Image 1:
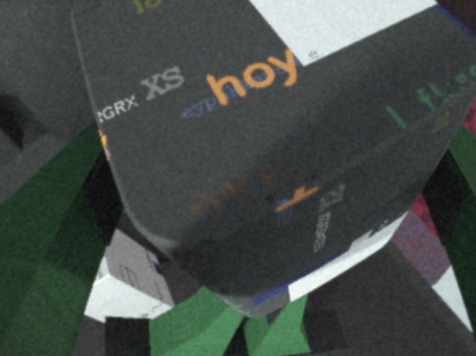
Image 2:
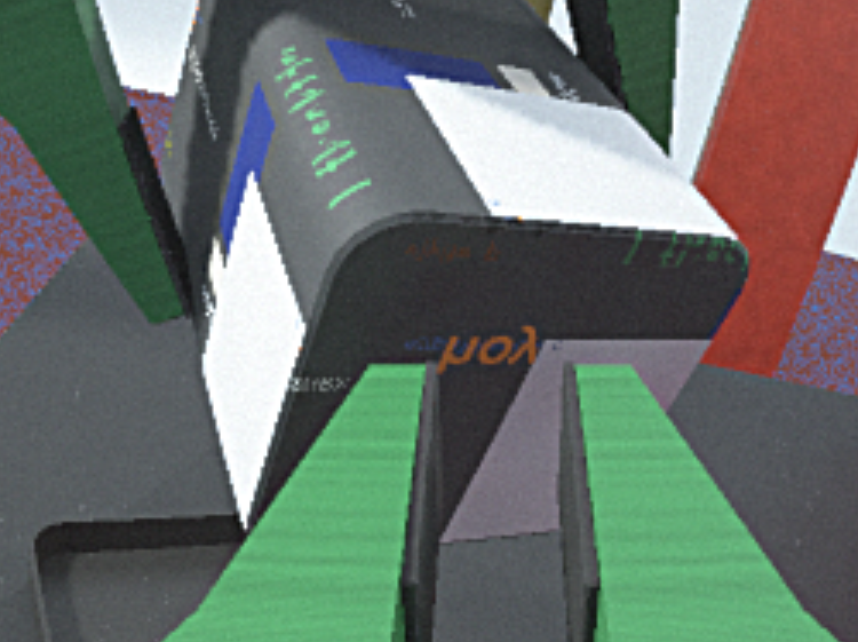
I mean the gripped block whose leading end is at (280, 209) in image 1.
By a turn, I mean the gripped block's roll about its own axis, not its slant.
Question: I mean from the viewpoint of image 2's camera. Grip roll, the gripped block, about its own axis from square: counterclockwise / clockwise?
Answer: clockwise
